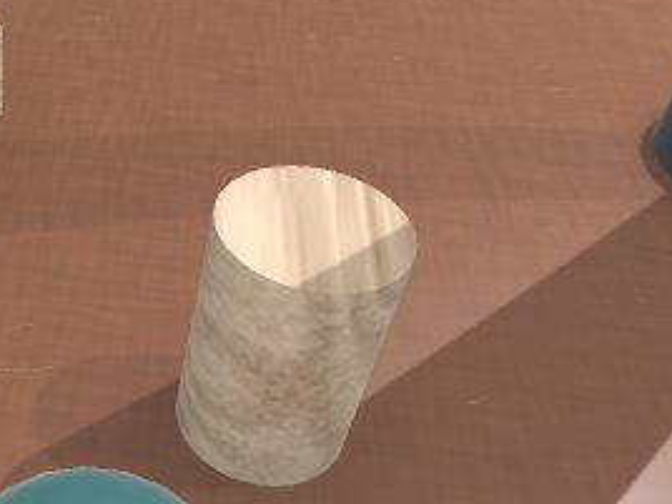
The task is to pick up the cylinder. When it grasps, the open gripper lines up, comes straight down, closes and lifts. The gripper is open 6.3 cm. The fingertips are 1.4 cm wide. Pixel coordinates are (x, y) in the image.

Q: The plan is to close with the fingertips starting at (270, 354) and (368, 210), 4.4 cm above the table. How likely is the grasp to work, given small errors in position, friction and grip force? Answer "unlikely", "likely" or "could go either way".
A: could go either way
